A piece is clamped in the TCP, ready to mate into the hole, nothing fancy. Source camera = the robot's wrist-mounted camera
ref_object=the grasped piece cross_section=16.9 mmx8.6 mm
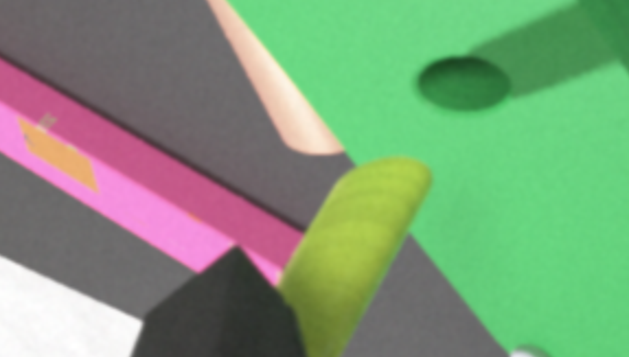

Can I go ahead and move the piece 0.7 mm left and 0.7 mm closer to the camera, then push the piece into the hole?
No. Swing the piece's back end 7° left and 15° farther from the camera, pivoting on its leading end. Roll it 5° clockwise, as seen from its back end. Then make that move, and push it straight in.
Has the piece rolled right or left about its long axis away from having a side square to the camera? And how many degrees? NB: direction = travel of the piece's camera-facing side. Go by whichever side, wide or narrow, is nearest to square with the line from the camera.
25° right
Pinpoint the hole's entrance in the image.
(460, 87)
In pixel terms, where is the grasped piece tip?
(381, 188)
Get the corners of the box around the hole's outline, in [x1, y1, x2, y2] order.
[414, 58, 508, 115]
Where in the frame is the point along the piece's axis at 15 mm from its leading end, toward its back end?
(335, 269)
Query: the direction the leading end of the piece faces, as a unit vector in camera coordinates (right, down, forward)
[0.44, -0.68, 0.58]
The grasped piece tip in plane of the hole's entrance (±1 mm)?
no
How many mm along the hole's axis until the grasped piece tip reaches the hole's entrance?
18.2 mm
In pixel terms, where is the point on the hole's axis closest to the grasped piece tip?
(379, 183)
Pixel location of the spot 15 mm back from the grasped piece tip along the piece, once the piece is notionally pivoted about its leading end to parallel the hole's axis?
(310, 273)
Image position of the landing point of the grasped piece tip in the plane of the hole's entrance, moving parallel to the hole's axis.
(462, 93)
